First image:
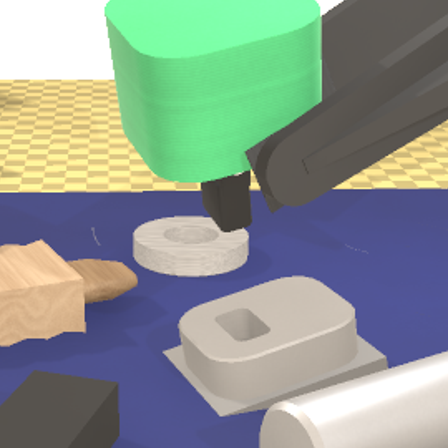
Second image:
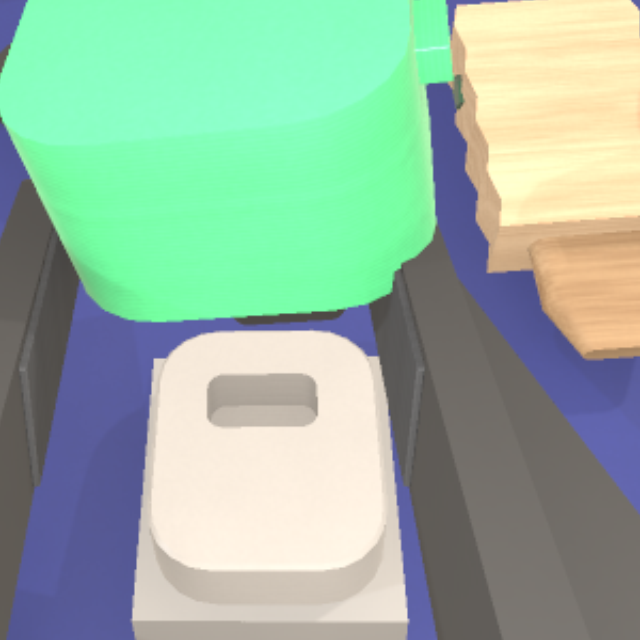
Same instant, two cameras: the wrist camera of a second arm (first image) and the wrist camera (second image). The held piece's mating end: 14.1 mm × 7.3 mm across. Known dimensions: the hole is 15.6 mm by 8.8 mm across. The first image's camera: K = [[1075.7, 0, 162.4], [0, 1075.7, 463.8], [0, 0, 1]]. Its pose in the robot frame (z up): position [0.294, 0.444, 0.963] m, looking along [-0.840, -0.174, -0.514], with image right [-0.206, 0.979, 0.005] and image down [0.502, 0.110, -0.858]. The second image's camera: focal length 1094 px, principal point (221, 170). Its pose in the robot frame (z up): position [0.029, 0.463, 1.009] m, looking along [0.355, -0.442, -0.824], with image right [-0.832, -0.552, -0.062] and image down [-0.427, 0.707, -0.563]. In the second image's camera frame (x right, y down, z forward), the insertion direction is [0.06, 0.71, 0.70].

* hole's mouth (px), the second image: (262, 399)

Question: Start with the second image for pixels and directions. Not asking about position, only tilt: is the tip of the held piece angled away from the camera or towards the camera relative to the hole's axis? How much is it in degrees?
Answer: towards, 1°

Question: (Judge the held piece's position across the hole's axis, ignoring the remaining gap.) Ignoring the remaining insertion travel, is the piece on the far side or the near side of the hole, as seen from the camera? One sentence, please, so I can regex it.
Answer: It is on the near side.
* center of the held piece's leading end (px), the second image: (290, 300)
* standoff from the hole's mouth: 24.8 mm

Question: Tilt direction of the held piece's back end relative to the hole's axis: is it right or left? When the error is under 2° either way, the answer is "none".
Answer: left

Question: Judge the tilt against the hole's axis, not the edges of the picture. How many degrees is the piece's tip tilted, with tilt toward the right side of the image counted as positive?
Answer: 10°
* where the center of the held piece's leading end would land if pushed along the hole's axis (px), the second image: (293, 411)
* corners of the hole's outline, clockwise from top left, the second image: (208, 374), (316, 373), (318, 426), (205, 427)
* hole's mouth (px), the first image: (242, 324)
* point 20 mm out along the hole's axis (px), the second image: (256, 312)
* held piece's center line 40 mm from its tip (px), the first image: (211, 36)

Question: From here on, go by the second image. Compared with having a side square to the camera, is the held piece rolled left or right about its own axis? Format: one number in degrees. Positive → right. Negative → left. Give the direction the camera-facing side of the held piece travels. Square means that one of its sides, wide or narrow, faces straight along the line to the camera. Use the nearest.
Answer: -15
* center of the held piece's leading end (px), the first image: (227, 215)

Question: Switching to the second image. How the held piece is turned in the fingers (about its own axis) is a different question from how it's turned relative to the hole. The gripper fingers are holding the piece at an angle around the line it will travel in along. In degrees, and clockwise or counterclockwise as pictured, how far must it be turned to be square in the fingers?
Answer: 5 degrees, counterclockwise

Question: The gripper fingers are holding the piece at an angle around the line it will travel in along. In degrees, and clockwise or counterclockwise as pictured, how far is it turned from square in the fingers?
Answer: 5 degrees, clockwise
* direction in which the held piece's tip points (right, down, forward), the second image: [0.22, 0.70, 0.68]
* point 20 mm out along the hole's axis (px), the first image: (230, 244)
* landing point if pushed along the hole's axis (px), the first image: (241, 314)
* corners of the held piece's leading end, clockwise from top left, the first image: (202, 205), (230, 197), (253, 225), (223, 233)

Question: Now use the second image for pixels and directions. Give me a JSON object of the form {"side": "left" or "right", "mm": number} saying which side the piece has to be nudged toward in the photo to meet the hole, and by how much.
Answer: {"side": "left", "mm": 4.3}

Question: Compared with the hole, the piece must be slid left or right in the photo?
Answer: Left
